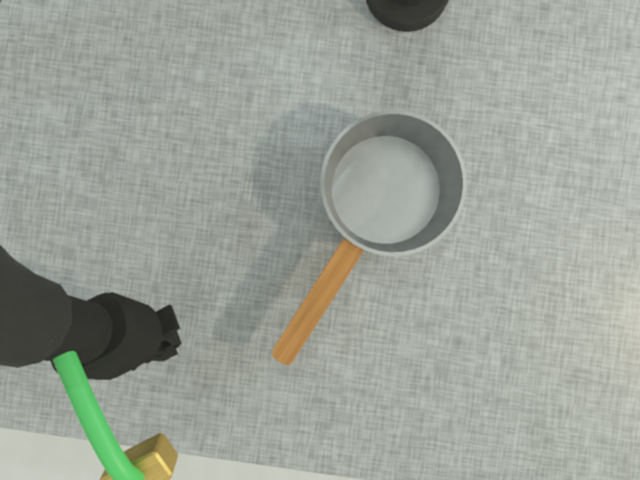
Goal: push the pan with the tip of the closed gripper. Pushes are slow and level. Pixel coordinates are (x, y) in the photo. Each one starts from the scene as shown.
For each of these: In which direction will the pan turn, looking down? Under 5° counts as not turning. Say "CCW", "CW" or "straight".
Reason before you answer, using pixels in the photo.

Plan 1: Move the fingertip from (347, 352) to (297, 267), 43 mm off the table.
Center of mass: (383, 195)
Looking along the push, its line passes 110 mm left of the center of mass.
Pushing on the left turns it clockwise.
Answer: CW

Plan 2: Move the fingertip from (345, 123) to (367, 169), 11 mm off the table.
Center of mass: (383, 195)
Looking along the push, its line passes 2 mm right of the center of mass.
That leaves almost no lever to turn it.
Answer: straight
